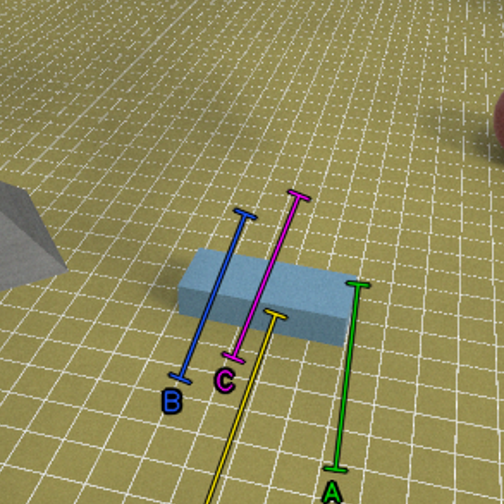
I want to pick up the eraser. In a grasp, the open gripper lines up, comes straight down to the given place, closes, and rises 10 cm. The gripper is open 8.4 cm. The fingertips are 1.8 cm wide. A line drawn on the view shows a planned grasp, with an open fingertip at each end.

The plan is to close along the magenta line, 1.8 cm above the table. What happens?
The fingers miss it, and close on air.
